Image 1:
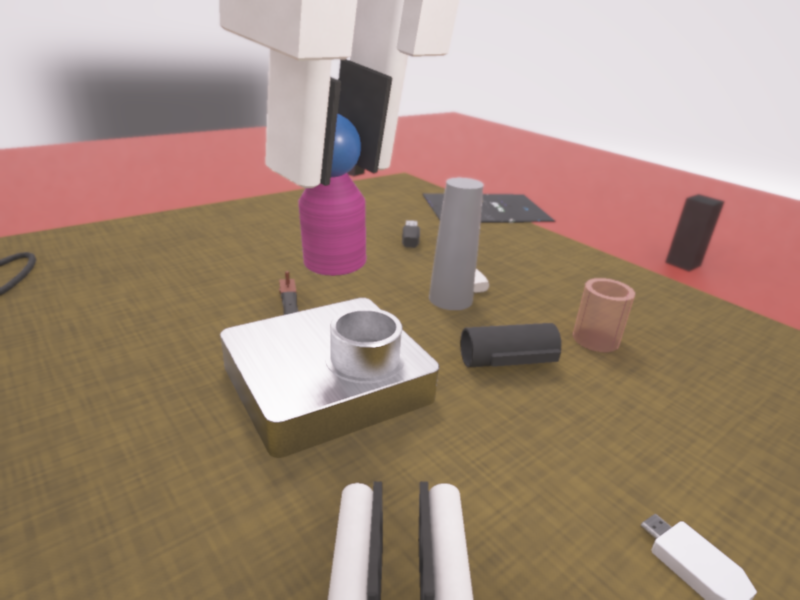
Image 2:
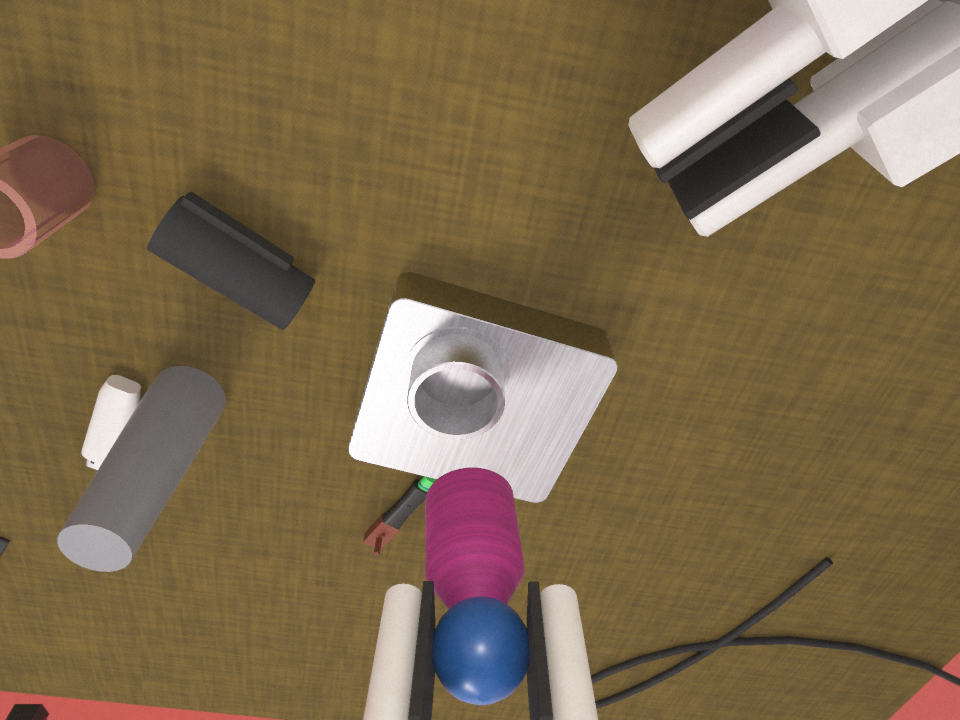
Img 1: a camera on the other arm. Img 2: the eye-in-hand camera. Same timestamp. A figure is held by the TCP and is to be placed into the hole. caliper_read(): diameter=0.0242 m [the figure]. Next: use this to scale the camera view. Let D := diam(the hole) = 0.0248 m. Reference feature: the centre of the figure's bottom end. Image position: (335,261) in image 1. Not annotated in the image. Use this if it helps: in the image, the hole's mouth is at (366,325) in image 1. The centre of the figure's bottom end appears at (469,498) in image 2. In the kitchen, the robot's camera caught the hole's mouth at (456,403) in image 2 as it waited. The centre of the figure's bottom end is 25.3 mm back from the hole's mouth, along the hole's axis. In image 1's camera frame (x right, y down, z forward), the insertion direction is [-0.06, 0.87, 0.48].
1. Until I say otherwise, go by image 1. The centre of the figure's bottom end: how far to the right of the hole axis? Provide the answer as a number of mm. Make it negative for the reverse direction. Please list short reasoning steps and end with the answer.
Leading end at (335,261), hole at (366,325)
Gap along the axis ≈ 25.3 mm
Pushed straight in, it lands at (335,317)
Its miss has a component of 31.3 px left
Scale that way ≈ 2.46 px/mm
Offset = 31.3 / 2.46 = 12.7 mm
Final answer: -12.7
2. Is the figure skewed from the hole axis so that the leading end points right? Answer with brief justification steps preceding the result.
Leading end at (335,261)
30 mm back along its center line: (331,187)
If it were straight, that would be at (335,185)
The difference has a component of 4.0 px left
At about 2.8 px/mm, that's 4.0 / 2.8 = 1.4 mm
Its tail end leans asin(1.4 / 30) = 3° that way, so its leading end points right
Final answer: Yes
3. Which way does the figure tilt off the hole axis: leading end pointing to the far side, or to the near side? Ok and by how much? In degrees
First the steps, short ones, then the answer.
If it were straight, the figure would be seen about 65° from end-on
It's seen about 62° from end-on
Its tail end leans 65 - 62 = 3° to the near side, so its leading end points to the far side
Final answer: Far side, 3 deg
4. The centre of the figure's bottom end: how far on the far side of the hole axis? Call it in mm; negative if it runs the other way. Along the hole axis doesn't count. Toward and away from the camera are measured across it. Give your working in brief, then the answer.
Image 1: leading end at (335,261), hole at (366,325)
Image 2: leading end at (469,498), hole at (456,403)
Let g be the gap along the axis, d the offset away from image 1's camera, and s the offset to the right in image 1
s ≈ -12.7 mm
In image 1 it looks 24.7 mm out along the axis: 0.85 g + 0.53 d + 0.02 s = 24.7
In image 2 it looks 5.2 mm across the axis (right is positive): -0.67 d - 0.74 s = 5.2
Solving: g = 25.5 mm, d = 6.3 mm
Final answer: 6.3
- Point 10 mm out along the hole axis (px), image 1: (366,304)
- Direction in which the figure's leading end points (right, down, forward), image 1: [-0.02, 0.85, 0.53]
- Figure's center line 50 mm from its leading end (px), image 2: (482,671)
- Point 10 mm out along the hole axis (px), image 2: (454,424)
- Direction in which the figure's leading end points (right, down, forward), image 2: [-0.07, -0.56, 0.83]
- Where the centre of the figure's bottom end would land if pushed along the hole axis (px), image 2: (471,437)
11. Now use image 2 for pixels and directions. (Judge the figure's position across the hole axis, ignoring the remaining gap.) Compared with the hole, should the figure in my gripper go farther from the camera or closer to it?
It should go closer to the camera.
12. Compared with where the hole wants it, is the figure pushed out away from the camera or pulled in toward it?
Pushed out
